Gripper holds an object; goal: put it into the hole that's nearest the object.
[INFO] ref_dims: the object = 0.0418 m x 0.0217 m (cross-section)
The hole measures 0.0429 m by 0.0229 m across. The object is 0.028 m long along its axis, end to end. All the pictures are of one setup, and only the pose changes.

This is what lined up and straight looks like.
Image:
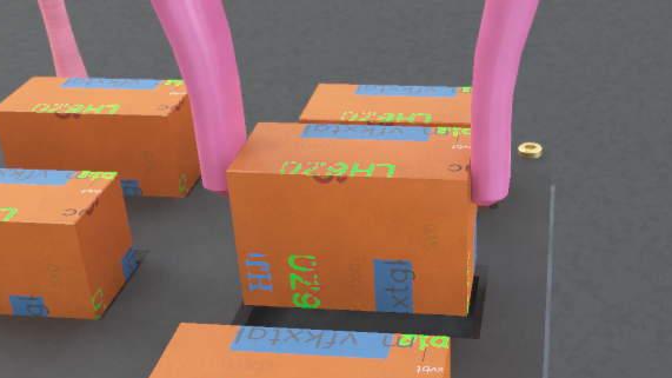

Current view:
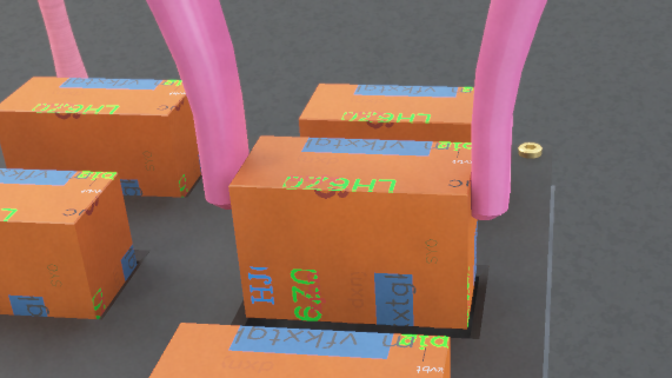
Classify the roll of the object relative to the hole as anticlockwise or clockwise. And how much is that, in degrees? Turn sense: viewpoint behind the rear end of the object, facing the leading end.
0°
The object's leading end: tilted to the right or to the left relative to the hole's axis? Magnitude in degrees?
0°
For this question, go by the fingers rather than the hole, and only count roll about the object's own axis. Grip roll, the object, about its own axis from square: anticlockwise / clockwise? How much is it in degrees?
0°
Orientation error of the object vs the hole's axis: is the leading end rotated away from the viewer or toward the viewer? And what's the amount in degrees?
0°
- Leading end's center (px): (365, 293)
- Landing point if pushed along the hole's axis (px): (365, 294)

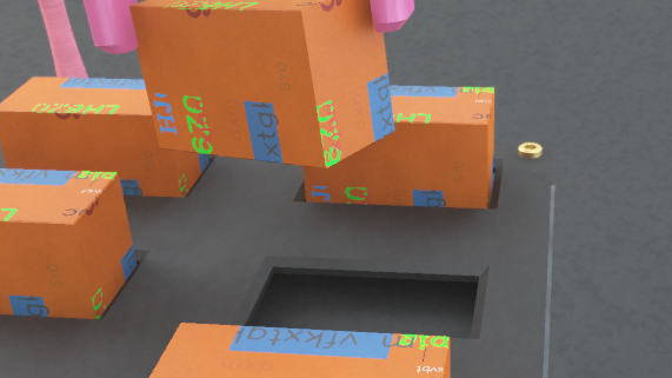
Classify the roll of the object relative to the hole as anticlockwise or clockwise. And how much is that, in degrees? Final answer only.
25° clockwise
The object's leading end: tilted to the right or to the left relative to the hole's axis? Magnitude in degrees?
4° right
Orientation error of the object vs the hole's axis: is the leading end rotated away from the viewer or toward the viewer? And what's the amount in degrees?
6° toward
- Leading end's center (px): (275, 140)
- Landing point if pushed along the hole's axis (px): (288, 255)

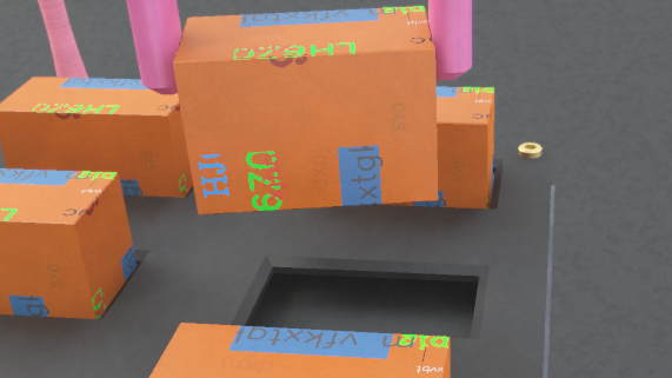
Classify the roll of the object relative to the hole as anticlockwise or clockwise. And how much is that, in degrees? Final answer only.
12° anticlockwise
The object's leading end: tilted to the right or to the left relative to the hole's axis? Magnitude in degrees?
0°
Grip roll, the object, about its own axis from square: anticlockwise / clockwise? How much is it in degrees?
0°
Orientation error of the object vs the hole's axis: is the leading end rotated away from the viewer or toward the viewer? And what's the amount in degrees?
1° away
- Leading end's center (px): (319, 180)
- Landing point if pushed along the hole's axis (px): (328, 292)

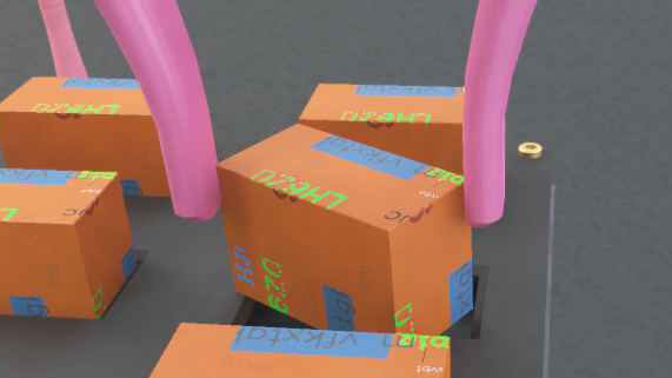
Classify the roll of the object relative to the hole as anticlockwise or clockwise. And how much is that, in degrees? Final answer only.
32° clockwise
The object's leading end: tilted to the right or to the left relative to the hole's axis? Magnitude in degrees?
2° right
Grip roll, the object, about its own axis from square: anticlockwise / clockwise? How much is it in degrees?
32° clockwise
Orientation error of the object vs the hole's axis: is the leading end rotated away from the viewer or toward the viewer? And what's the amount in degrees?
2° away
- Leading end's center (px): (351, 300)
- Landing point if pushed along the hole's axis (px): (352, 303)

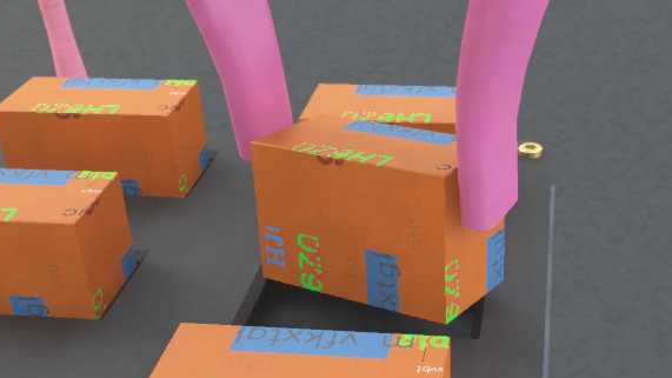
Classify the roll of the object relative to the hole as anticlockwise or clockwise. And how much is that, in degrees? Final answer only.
25° clockwise
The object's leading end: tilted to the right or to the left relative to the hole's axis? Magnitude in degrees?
1° left
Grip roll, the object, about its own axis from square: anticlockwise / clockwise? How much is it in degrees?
1° clockwise
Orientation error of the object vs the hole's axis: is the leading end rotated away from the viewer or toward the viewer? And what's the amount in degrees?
7° toward
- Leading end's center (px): (382, 279)
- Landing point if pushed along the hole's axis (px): (382, 290)

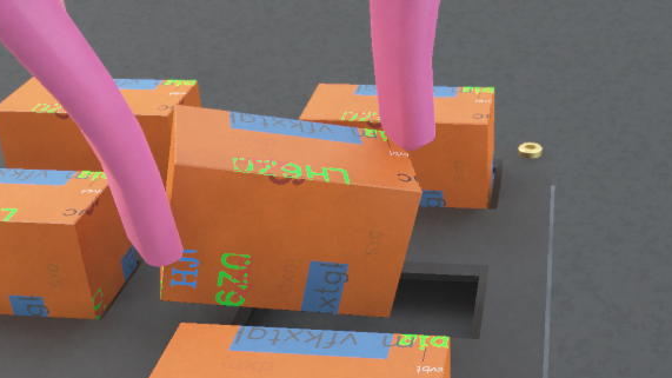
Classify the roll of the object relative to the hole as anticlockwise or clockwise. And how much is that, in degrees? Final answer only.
18° anticlockwise
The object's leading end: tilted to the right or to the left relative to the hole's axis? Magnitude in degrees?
14° left
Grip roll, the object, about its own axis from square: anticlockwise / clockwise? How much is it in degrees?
24° clockwise
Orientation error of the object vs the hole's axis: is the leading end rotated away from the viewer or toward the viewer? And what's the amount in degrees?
4° away
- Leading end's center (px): (273, 276)
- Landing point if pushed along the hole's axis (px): (276, 302)

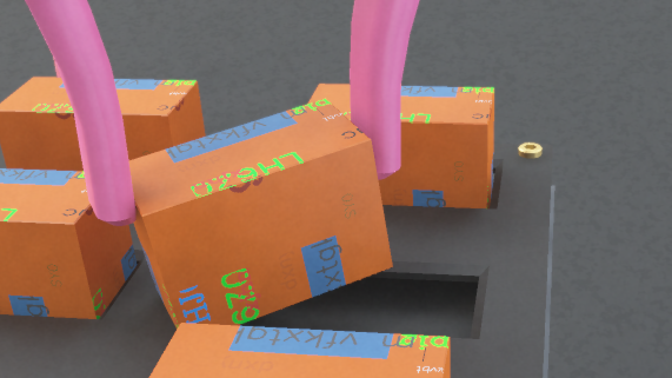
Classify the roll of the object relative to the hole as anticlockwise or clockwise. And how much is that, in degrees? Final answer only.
33° anticlockwise
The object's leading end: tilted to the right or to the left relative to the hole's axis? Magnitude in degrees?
6° right
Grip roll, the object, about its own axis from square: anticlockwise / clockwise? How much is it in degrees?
0°
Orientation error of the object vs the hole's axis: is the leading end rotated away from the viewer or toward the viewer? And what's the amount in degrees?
3° away
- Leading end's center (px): (273, 278)
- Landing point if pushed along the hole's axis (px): (275, 292)
